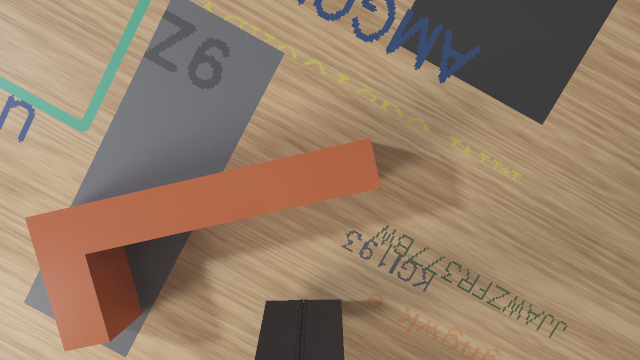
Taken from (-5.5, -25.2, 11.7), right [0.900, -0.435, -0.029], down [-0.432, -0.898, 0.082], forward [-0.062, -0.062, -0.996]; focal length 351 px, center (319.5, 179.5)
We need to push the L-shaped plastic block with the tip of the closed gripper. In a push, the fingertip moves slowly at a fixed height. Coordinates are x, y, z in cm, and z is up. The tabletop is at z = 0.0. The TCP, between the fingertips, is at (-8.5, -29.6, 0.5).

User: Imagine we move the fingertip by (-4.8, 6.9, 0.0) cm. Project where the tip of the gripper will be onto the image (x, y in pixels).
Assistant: (79, 187)

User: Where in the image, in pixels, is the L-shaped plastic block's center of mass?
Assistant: (185, 218)

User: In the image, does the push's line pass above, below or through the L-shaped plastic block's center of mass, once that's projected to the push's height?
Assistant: Below it

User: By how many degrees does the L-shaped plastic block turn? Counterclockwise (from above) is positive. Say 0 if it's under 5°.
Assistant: -24

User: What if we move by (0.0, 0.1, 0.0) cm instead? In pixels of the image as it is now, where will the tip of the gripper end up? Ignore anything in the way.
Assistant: (304, 311)
